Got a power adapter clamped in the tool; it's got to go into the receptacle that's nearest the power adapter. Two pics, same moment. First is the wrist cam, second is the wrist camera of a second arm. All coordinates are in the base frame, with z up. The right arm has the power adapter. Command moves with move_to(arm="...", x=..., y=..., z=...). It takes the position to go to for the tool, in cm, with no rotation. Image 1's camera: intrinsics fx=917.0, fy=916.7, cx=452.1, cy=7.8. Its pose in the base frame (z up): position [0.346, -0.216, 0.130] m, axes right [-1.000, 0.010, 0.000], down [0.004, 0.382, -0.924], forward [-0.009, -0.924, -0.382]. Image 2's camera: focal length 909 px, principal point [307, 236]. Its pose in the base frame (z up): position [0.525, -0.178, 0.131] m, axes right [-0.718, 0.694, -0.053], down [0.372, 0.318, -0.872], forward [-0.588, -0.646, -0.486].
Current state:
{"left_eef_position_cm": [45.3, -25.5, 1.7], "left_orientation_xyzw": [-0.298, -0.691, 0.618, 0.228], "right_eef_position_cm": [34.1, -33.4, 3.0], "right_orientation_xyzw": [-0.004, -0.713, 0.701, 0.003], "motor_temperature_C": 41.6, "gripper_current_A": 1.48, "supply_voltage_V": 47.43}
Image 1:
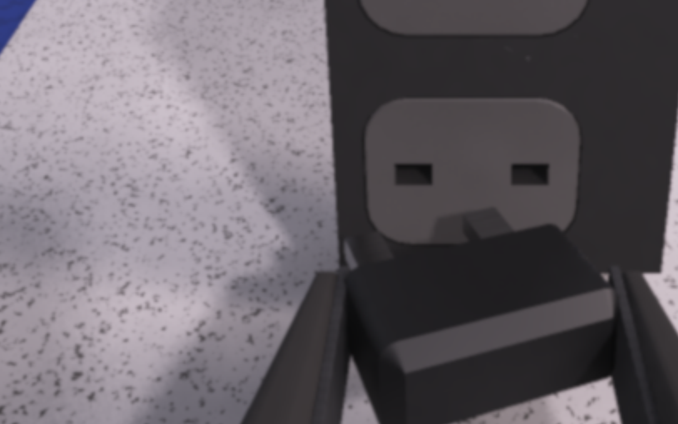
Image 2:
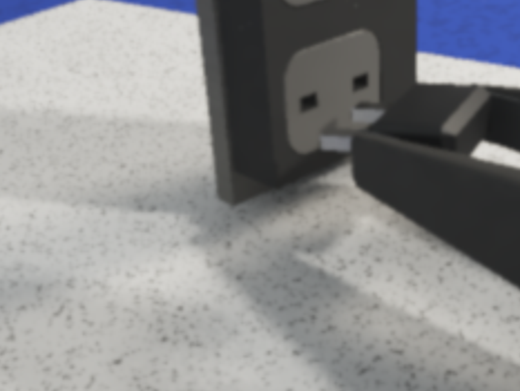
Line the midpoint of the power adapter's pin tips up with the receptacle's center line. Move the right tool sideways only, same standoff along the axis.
move_to(arm="right", x=33.2, y=-33.4, z=3.5)
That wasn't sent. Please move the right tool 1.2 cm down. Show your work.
Now at [34.1, -33.4, 3.0]
Move by [0.0, 0.0, -1.2]
x: 34.1 + 0.0 = 34.1
y: -33.4 + 0.0 = -33.4
z: 3.0 - 1.2 = 1.8
Answer: move_to(arm="right", x=34.1, y=-33.4, z=1.8)
